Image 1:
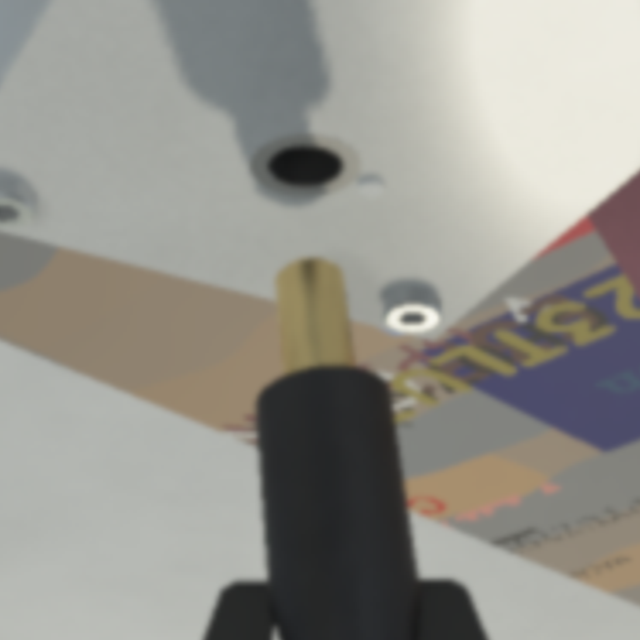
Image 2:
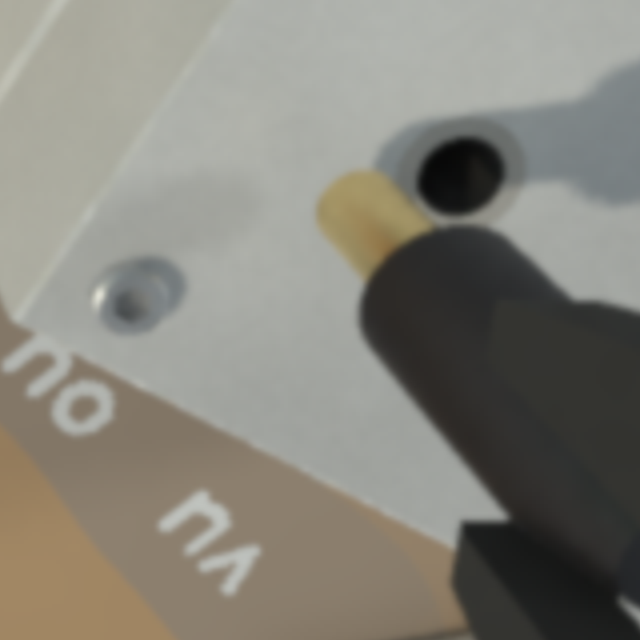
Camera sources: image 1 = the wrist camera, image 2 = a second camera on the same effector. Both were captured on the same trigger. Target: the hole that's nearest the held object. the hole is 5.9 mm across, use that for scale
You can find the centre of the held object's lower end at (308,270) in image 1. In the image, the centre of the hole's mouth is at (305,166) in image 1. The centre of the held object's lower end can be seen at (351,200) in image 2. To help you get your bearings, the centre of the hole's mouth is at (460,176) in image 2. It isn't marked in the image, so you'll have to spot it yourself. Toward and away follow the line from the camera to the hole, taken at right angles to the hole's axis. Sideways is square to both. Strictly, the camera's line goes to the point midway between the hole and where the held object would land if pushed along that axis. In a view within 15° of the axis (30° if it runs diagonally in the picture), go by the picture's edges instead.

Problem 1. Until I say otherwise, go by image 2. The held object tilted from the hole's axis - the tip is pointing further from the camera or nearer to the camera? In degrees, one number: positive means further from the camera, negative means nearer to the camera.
-7
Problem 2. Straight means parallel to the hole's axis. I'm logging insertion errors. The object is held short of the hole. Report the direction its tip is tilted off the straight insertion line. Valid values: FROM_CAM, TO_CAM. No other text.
TO_CAM
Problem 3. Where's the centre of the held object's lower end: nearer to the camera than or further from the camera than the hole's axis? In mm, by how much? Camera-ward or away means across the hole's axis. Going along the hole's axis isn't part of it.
nearer, 7 mm
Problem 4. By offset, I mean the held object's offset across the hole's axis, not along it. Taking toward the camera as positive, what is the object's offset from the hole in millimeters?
7 mm
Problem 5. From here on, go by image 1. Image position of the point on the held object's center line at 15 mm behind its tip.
(329,454)
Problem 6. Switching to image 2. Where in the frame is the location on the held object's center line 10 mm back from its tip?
(434,289)
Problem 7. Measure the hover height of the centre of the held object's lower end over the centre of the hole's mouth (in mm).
4 mm
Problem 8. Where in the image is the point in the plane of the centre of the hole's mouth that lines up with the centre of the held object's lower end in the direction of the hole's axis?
(326,176)
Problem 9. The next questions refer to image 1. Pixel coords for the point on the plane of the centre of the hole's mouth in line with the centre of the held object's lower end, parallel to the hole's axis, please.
(308,227)
